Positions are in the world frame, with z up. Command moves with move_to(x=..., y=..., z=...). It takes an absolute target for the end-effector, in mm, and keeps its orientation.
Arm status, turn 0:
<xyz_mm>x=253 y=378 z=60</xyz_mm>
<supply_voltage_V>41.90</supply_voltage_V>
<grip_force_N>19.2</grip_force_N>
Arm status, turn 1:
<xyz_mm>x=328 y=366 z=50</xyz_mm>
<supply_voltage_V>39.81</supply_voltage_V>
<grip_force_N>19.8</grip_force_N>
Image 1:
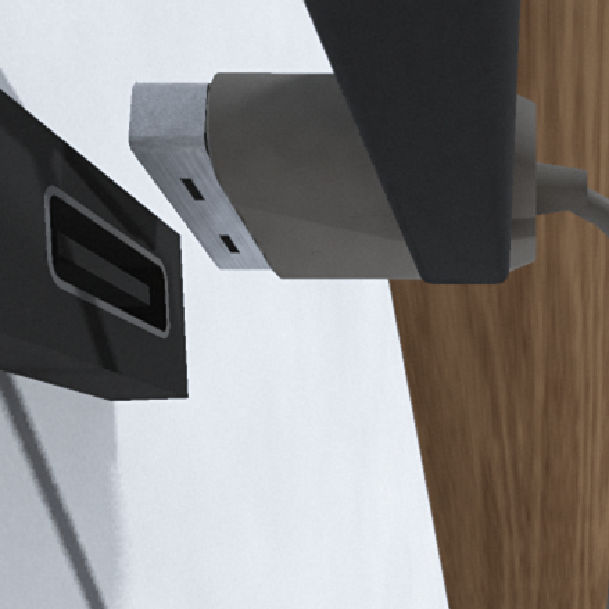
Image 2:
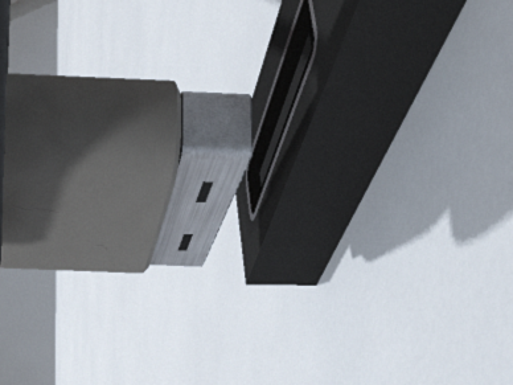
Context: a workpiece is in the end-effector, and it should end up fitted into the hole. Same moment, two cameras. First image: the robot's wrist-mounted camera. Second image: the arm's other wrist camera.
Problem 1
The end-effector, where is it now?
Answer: x=328 y=366 z=50
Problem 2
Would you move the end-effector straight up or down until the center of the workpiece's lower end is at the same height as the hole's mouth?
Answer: move_to(x=328, y=366, z=43)
